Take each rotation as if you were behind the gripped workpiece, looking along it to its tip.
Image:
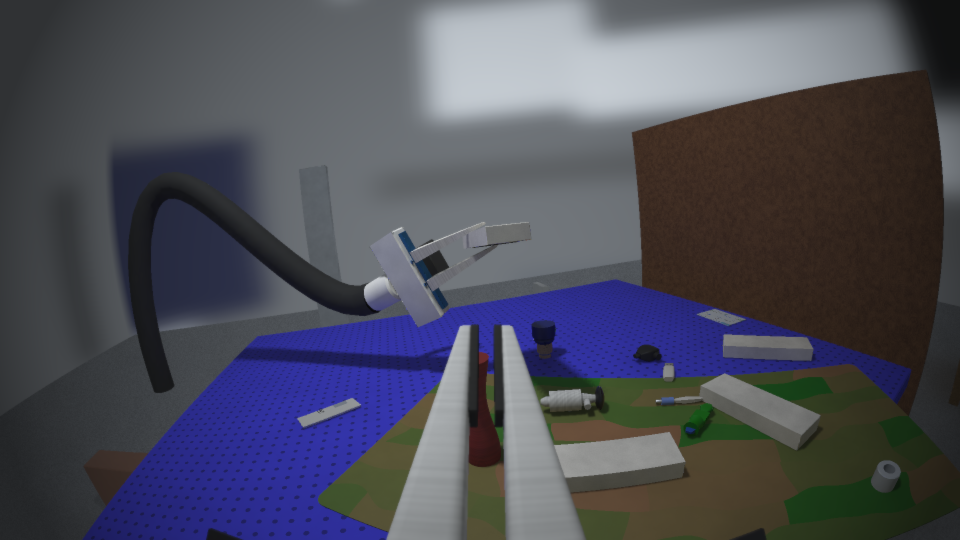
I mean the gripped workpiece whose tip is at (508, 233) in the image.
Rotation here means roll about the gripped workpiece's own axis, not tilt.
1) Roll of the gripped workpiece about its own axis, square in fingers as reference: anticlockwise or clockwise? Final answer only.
anticlockwise
